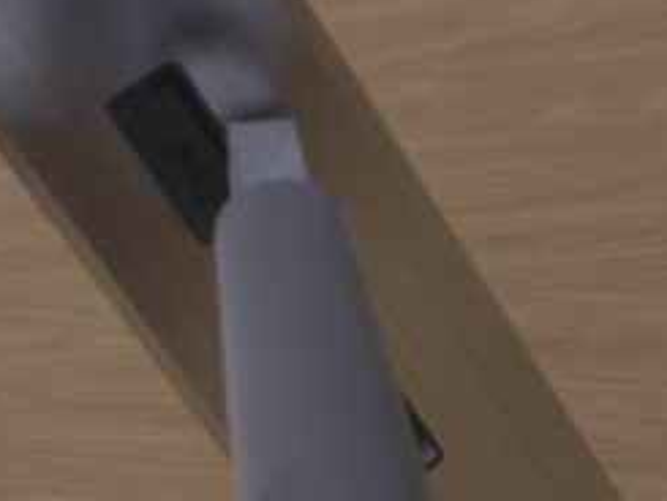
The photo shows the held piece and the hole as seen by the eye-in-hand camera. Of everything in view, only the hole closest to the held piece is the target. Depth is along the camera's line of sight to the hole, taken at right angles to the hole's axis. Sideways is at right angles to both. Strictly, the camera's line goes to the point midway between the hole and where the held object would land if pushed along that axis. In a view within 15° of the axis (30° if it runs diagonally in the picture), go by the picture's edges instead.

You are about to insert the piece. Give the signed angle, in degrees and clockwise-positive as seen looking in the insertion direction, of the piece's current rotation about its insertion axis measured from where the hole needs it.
+27°
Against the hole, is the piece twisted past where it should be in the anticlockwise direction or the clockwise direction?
clockwise
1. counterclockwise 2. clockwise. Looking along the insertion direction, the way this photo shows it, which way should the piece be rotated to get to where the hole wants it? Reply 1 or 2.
1
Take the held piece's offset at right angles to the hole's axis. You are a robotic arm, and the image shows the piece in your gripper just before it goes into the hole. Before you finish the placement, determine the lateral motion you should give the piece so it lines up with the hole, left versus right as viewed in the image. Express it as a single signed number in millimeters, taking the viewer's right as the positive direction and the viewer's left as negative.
-3.6 mm
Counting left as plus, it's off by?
-3.6 mm
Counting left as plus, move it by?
3.6 mm
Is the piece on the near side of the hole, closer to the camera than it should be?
No
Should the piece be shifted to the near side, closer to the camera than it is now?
Yes
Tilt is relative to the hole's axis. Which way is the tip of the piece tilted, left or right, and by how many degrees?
Right, 8 degrees
